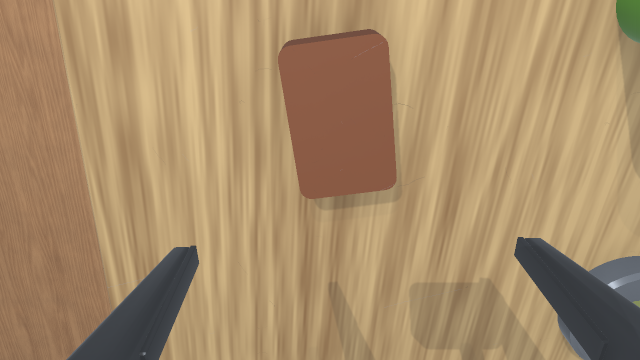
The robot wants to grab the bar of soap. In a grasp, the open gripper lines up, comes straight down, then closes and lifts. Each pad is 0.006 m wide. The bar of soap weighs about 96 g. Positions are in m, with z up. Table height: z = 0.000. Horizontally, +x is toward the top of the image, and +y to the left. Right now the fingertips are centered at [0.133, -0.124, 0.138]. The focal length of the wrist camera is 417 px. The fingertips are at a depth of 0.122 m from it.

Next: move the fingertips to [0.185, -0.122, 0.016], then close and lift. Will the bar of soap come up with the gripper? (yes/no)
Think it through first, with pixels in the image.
Open fingertips: [244, 28] and [426, 23]
Their height above the table: 0.016 m
Way in: clear.
The fingers overlap it by 0.003 m from their tips.
They only catch its edge, so the first finger pushes it aside.
Answer: no

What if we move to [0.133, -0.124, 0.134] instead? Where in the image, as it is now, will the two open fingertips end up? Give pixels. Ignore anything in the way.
[201, 245] and [508, 237]

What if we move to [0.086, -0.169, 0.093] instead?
[339, 283] and [550, 277]

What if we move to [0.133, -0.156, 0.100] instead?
[309, 194] and [556, 188]

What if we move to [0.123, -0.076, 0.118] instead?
[79, 245] and [346, 238]

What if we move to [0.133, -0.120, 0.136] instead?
[186, 251] and [497, 243]
